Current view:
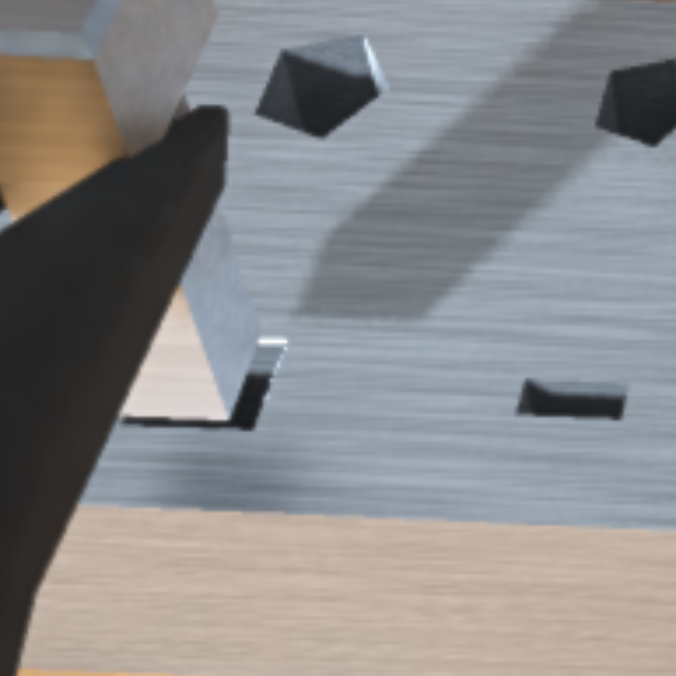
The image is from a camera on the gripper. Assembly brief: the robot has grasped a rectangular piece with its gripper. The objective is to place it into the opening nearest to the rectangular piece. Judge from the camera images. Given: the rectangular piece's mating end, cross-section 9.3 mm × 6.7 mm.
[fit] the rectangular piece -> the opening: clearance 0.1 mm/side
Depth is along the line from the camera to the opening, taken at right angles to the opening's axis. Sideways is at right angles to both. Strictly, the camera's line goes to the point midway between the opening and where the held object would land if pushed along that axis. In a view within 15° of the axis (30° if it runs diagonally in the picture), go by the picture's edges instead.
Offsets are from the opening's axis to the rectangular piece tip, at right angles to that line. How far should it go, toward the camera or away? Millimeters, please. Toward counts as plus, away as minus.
-4 mm

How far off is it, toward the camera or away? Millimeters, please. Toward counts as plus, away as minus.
+4 mm

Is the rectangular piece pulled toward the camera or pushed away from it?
pulled

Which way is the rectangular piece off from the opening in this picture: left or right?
left

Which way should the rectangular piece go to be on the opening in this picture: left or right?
right
